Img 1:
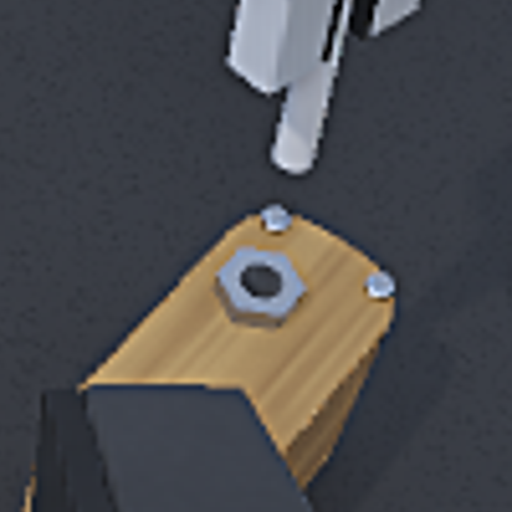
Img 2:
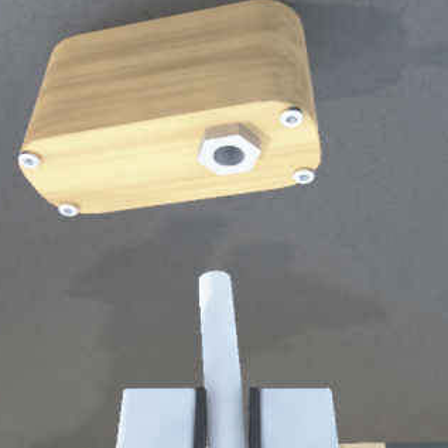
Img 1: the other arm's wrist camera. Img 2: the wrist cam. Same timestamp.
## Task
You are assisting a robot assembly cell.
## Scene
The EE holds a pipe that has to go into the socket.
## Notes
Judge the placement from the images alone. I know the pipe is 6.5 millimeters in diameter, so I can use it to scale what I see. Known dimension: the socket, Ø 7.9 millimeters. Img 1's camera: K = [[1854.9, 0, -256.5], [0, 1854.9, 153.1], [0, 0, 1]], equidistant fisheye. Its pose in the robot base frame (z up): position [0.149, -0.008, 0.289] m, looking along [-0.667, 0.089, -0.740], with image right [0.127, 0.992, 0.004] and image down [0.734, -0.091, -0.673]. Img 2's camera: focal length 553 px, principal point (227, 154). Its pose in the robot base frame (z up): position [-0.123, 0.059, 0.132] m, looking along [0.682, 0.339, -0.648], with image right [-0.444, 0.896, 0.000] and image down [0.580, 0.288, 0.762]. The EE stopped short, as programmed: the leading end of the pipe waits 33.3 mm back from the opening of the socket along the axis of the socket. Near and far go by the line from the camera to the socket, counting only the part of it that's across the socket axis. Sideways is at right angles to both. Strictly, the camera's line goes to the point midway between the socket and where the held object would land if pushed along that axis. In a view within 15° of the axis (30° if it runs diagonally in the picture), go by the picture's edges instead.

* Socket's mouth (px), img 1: (261, 281)
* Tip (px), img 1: (292, 158)
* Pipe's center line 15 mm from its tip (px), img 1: (311, 83)
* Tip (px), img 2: (214, 280)
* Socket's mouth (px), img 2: (228, 156)
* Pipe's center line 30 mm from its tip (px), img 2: (226, 433)
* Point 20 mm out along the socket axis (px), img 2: (228, 225)
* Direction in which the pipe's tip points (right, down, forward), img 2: [-0.08, -0.68, 0.73]
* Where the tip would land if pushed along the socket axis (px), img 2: (216, 156)
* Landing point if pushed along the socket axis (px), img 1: (249, 288)
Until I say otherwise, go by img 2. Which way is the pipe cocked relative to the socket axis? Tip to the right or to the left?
Left
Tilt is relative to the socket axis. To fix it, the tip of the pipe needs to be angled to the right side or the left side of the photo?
It needs to be angled to the right side.
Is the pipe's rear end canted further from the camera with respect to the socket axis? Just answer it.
No
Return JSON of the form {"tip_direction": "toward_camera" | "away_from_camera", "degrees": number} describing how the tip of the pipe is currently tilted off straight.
{"tip_direction": "away_from_camera", "degrees": 7}
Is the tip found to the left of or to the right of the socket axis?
Left
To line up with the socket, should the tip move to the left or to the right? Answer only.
Right
